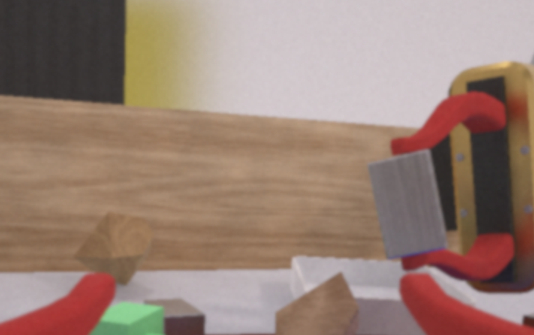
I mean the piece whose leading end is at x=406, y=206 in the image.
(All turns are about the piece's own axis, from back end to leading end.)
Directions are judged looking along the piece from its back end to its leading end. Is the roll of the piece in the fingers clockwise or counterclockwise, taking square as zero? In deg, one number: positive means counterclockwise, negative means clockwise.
-6
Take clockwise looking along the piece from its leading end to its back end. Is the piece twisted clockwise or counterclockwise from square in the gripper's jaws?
Counterclockwise
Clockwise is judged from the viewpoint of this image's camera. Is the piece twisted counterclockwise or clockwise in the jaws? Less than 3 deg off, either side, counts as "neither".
Counterclockwise
